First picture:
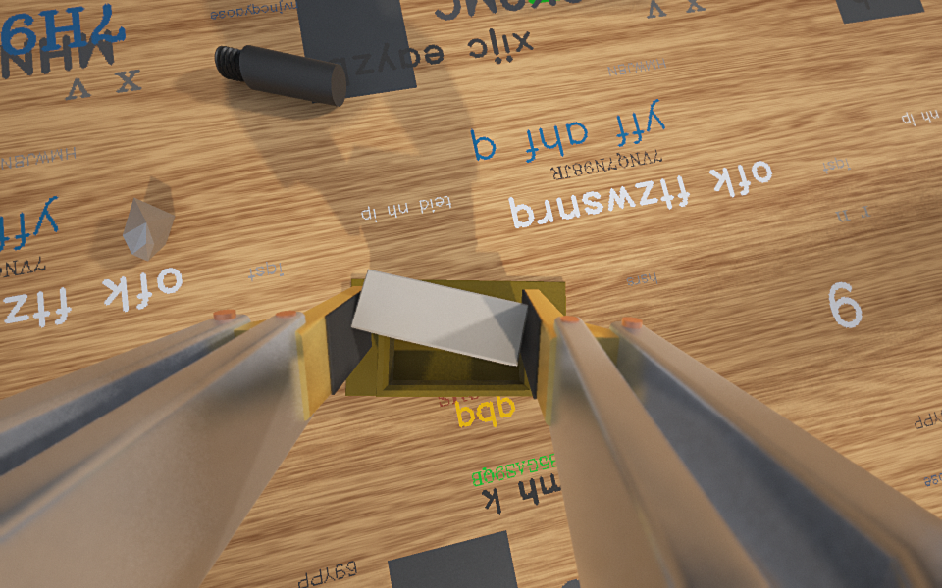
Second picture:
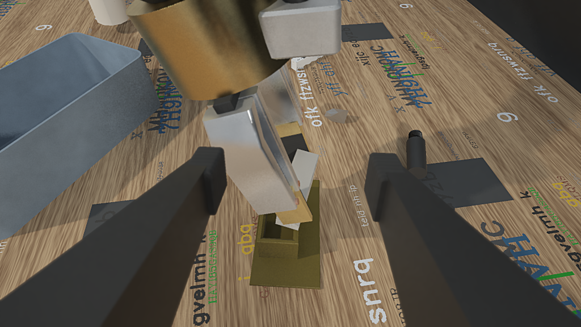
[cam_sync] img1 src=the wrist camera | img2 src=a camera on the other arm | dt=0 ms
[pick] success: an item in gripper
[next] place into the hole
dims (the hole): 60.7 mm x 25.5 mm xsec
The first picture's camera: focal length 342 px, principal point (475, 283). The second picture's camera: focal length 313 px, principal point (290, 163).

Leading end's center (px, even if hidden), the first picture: (449, 327)
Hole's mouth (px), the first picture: (457, 356)
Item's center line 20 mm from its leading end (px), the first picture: (445, 322)
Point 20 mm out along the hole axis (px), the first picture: (457, 360)
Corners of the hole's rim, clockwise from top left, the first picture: (389, 326), (525, 327), (525, 385), (387, 385)
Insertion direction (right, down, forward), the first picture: [-0.06, 0.12, 0.99]
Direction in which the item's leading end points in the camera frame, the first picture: [0.00, 0.22, 0.98]
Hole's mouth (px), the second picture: (280, 207)
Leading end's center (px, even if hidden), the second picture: (294, 202)
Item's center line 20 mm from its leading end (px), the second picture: (297, 188)
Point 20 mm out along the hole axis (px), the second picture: (280, 194)
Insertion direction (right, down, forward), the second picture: [-0.01, 0.65, 0.76]
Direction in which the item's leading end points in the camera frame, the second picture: [-0.11, 0.68, 0.72]
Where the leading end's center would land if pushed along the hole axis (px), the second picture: (294, 204)
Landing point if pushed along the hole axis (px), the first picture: (449, 327)

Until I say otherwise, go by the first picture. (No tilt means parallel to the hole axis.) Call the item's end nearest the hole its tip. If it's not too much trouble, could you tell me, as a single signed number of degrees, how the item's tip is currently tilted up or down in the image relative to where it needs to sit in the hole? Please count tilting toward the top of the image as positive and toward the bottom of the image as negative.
-5.6°

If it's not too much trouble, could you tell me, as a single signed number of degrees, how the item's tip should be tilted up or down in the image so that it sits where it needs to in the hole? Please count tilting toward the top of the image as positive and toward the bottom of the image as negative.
+5.6°

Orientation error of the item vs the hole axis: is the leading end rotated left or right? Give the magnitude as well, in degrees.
Right, 3.4°

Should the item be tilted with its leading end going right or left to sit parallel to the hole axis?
Left

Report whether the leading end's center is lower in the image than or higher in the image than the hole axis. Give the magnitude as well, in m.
Higher, 0.013 m

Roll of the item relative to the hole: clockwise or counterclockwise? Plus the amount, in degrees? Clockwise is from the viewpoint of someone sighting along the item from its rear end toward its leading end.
Clockwise, 12.6°

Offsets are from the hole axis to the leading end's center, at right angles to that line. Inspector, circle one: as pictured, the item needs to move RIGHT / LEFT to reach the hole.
Right

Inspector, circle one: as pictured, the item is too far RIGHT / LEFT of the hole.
Left

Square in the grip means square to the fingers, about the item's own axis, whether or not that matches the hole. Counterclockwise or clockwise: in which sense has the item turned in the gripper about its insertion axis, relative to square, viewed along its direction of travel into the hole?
Clockwise

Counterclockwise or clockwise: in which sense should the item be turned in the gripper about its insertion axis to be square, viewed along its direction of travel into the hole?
Counterclockwise
